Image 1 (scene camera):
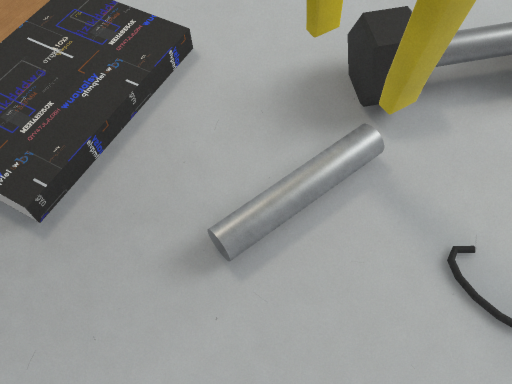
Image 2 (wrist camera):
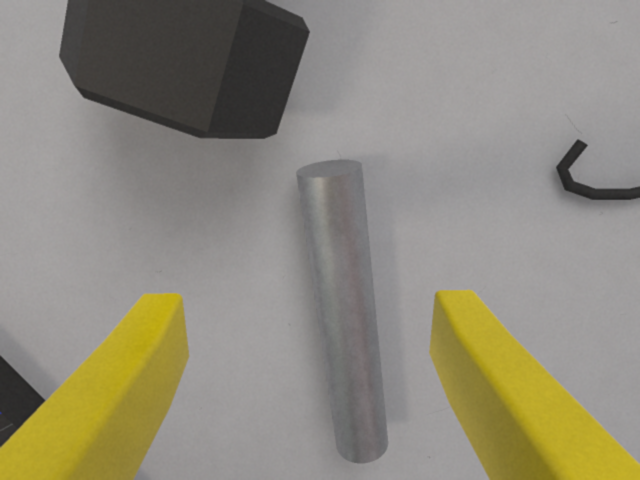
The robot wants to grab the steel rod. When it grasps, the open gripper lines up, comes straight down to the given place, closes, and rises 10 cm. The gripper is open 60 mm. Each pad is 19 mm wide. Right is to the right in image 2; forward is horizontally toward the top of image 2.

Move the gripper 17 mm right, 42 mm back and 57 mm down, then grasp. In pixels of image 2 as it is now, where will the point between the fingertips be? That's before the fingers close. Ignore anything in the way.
(354, 340)

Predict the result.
The fingers miss it, and close on air.
